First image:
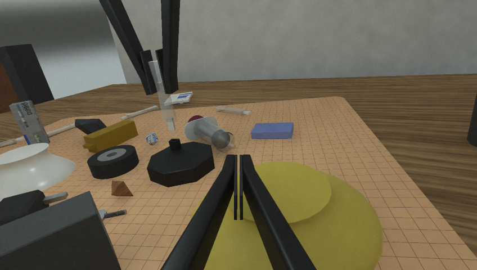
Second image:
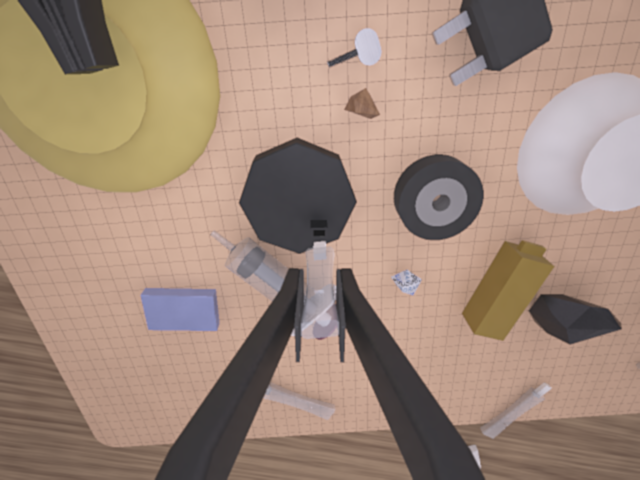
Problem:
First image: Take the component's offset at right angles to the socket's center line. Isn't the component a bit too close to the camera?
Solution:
No
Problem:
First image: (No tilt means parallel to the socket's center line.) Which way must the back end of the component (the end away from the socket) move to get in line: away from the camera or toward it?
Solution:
Away from the camera
